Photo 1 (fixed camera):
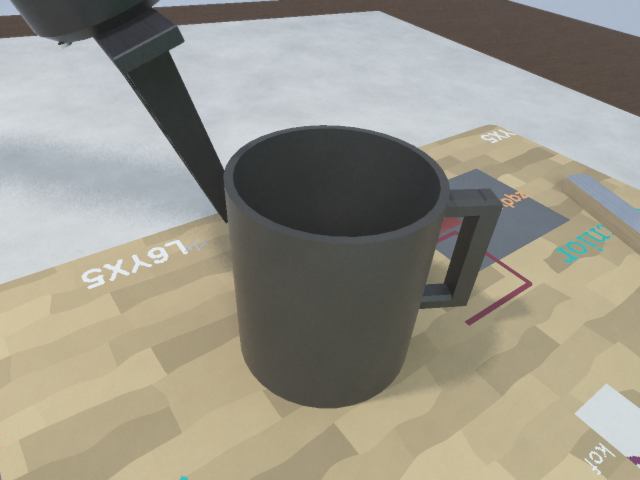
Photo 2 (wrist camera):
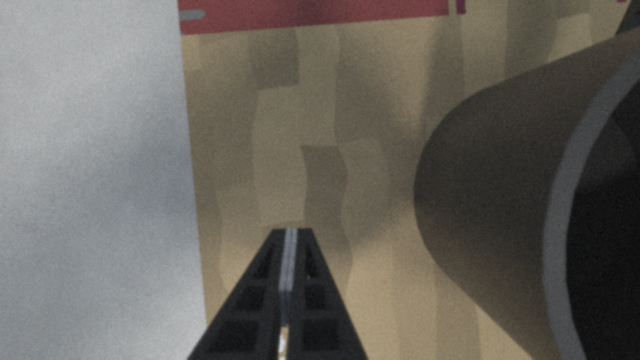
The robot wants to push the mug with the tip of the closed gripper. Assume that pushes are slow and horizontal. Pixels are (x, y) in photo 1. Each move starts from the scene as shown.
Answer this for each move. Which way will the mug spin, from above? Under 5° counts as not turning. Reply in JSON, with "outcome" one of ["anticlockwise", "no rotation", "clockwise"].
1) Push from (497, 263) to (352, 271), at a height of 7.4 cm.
{"outcome": "clockwise"}
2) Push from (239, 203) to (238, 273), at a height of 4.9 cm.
{"outcome": "anticlockwise"}
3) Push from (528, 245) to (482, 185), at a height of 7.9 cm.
{"outcome": "anticlockwise"}
